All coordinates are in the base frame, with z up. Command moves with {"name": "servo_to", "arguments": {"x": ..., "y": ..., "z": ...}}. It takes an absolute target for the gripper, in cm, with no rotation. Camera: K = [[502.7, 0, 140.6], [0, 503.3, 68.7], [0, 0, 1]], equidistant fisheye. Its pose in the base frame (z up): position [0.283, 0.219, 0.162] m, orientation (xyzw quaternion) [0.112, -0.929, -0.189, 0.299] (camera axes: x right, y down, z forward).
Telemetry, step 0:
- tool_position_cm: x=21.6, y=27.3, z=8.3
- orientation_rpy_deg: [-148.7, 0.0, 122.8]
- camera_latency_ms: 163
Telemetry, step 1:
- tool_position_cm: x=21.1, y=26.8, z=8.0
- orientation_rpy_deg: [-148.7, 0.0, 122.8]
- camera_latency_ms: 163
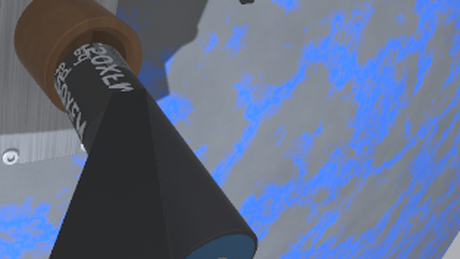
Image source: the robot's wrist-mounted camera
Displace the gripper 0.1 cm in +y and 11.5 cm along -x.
{"name": "servo_to", "arguments": {"x": 9.6, "y": 26.9, "z": 8.0}}
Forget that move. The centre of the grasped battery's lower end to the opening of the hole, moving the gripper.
{"name": "servo_to", "arguments": {"x": 20.6, "y": 26.8, "z": 7.4}}
